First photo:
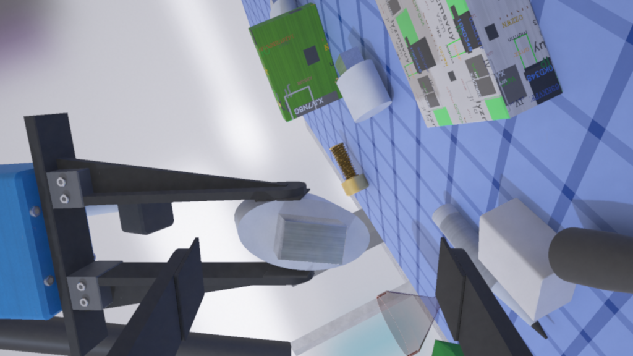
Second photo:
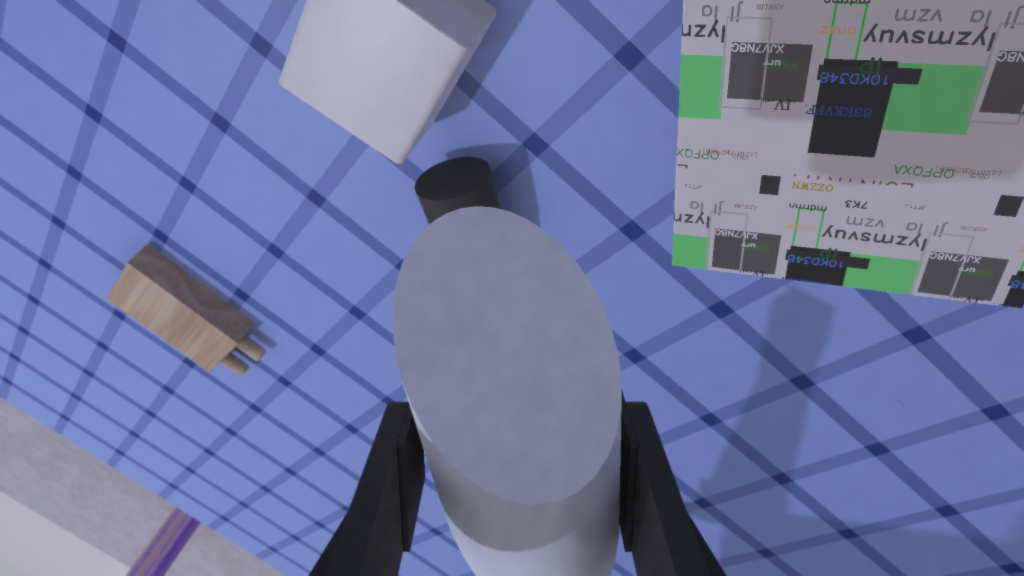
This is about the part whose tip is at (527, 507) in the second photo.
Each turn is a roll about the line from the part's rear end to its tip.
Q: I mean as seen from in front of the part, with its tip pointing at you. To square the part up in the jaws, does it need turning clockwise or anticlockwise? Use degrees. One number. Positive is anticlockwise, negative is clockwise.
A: 14.1
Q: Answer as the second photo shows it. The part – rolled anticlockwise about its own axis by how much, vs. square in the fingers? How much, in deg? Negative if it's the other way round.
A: 14.1
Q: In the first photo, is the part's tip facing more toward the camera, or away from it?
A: Toward
